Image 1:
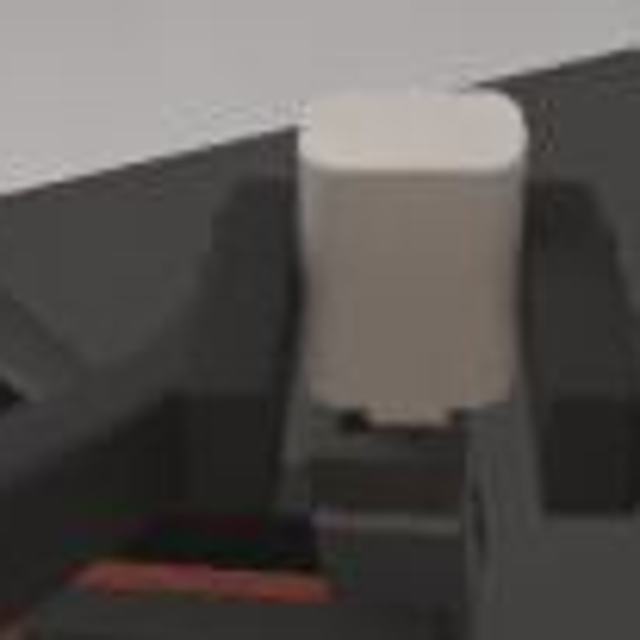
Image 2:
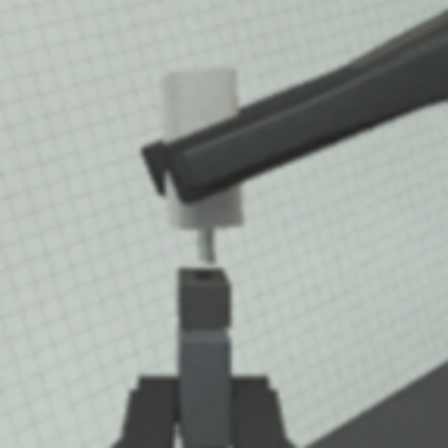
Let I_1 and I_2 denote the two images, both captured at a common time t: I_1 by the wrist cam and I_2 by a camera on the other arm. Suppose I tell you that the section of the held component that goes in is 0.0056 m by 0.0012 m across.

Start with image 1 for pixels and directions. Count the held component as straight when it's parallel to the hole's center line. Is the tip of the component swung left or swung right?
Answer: It's swung left.
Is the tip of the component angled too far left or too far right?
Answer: Too far left
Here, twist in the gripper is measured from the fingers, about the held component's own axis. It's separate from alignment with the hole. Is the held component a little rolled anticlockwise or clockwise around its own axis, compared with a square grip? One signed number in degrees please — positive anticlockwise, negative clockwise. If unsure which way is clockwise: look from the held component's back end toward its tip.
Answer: 1
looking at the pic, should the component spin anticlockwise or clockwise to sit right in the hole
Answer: clockwise
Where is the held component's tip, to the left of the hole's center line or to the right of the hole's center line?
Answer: right
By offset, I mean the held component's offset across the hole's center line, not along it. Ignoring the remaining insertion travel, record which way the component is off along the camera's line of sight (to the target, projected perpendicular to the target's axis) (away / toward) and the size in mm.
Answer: Toward, 1 mm
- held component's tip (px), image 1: (409, 416)
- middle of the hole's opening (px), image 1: (384, 420)
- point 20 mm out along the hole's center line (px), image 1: (360, 211)
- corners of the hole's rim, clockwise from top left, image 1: (344, 408), (429, 411), (426, 432), (340, 429)
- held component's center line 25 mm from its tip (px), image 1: (411, 136)
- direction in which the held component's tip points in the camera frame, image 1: [-0.01, 0.86, 0.51]
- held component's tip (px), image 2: (207, 262)
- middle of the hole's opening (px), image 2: (203, 274)
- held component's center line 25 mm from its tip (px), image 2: (196, 78)
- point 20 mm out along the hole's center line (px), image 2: (202, 125)
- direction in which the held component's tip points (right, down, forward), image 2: [0.06, 1.00, 0.06]
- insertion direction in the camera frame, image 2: [0.00, 0.99, 0.14]
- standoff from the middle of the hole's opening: 1 mm
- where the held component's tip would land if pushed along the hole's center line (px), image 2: (207, 271)
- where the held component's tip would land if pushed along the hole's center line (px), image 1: (410, 429)
